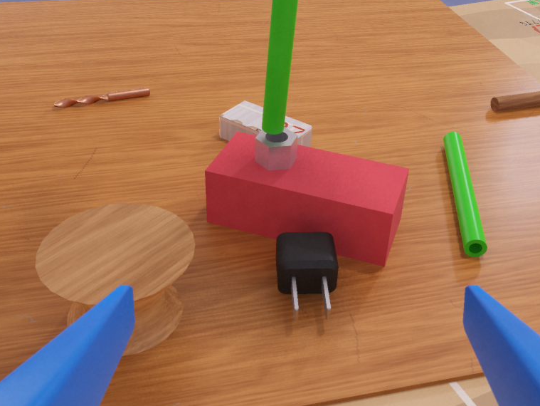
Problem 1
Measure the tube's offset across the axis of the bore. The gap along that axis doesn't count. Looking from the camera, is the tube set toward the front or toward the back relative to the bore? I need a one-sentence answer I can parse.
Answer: It is set toward the back.

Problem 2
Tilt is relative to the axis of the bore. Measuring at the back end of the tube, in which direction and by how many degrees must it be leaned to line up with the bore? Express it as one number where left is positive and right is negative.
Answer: +3°

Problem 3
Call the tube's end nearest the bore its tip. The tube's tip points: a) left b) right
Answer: a

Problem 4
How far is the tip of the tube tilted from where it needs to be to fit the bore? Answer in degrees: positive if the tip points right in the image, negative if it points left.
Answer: -3°

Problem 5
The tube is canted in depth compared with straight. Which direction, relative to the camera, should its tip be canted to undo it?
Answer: Toward the camera

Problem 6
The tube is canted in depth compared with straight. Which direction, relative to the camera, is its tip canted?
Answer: Away from the camera

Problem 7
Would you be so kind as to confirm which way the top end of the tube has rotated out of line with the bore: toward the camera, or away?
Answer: Toward

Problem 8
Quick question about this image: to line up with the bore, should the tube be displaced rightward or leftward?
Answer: It should be displaced rightward.

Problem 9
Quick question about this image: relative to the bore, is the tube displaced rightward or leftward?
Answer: It's displaced leftward.

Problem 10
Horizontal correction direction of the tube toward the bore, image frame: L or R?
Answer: R
